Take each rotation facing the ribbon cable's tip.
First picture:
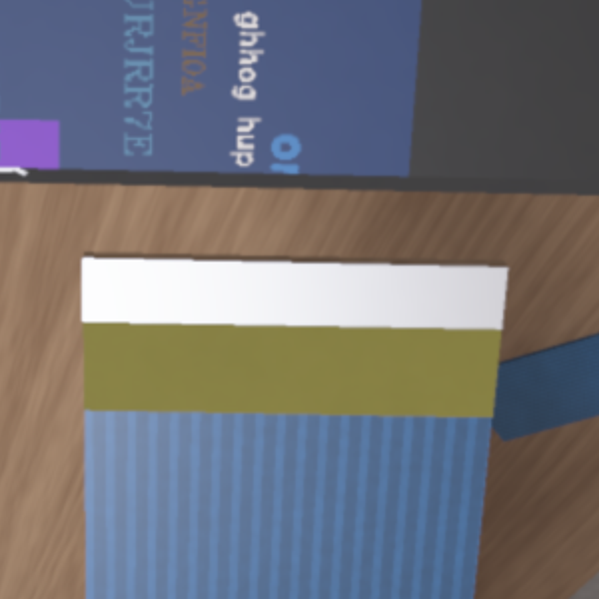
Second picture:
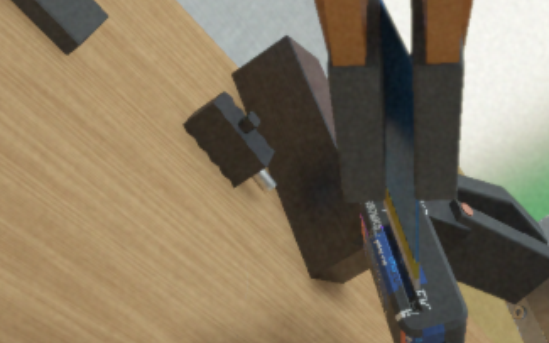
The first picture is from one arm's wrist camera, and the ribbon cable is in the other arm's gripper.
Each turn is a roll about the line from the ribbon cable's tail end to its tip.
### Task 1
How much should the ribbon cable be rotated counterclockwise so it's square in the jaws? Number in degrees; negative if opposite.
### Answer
16
